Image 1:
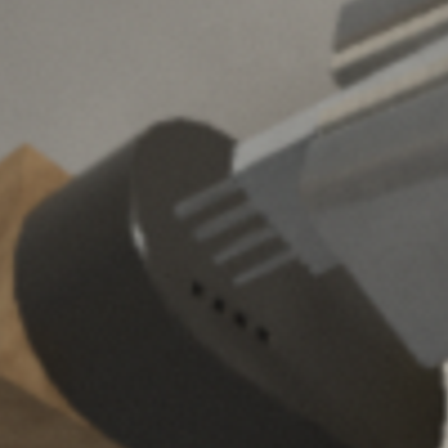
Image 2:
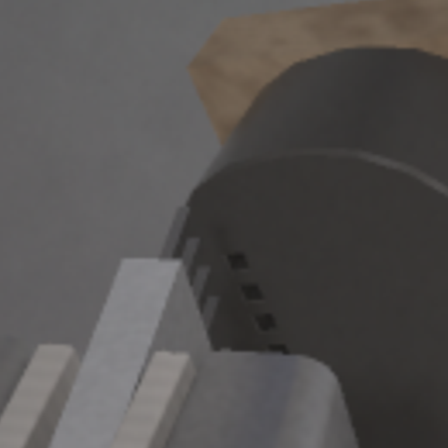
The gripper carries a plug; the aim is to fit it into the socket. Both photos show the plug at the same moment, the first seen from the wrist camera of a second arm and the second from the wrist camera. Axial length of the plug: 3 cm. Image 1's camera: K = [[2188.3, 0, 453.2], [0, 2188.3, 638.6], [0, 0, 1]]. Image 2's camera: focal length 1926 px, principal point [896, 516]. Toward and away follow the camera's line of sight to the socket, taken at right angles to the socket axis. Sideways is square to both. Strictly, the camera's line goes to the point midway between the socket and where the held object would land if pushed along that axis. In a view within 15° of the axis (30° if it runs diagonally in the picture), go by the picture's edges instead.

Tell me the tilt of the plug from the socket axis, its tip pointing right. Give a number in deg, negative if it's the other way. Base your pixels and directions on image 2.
-8
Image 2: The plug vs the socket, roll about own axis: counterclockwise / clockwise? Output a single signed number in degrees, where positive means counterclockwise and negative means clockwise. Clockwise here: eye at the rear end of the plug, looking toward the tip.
-11
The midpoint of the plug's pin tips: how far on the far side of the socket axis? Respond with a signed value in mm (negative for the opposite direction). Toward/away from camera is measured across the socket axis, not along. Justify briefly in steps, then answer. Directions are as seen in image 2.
Image 2: tip at [200, 256], socket at [258, 308]
Image 1: tip at [206, 246], socket at [231, 313]
Let g be the gap along the axis, d the offset away from image 2's camera, and s the offset to the right in image 2
s ≈ -4.8 mm
In image 2 it looks -1.2 mm out along the axis: 0.66 g + 0.75 d + 0.02 s = -1.2
In image 1 it looks 0.9 mm out along the axis: 0.83 g - 0.05 d + 0.56 s = 0.9
Solving: g = 4.0 mm, d = -5.0 mm
Final answer: -5.0
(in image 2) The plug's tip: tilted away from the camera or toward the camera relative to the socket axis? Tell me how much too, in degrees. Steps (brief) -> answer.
Tip at [200, 256]
10 mm back along its center line: [163, 362]
If it were straight, that would be at [144, 346]
The difference has a component of 6.6 px away from the camera
At about 11.76 px/mm, that's 6.6 / 11.76 = 0.6 mm
Its rear end leans asin(0.6 / 10) = 3° that way, so its tip points toward the camera
Final answer: Toward, 3°
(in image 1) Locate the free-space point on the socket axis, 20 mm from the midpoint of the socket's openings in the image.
[417, 204]
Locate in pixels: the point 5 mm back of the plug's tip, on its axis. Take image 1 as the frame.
[258, 220]
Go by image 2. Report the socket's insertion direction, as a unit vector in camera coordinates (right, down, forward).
[0.08, -0.65, 0.75]
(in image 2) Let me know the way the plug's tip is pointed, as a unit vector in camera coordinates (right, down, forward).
[-0.01, -0.75, 0.66]
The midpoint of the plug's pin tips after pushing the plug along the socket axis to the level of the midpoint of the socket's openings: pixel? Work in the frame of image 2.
[222, 223]
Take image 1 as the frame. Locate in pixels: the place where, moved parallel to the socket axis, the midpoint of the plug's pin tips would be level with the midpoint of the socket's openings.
[170, 268]
